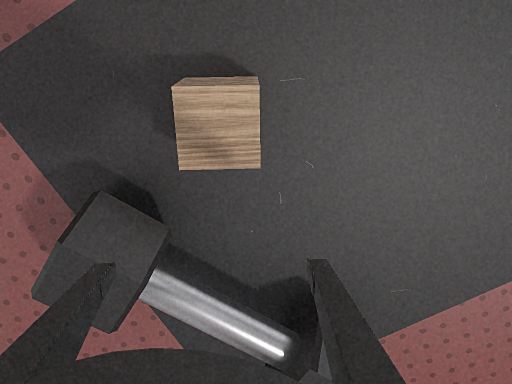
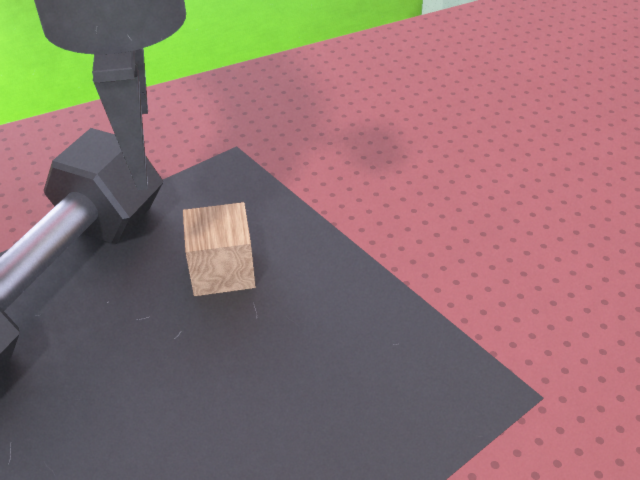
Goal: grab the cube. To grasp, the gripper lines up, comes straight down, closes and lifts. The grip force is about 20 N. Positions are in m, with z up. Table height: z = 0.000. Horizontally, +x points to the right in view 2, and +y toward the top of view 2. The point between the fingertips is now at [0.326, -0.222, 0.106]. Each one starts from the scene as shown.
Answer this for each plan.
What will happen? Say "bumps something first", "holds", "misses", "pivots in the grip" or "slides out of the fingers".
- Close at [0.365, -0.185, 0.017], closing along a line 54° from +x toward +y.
bumps something first
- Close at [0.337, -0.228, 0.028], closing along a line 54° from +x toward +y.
bumps something first
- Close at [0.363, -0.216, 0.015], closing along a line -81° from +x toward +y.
holds
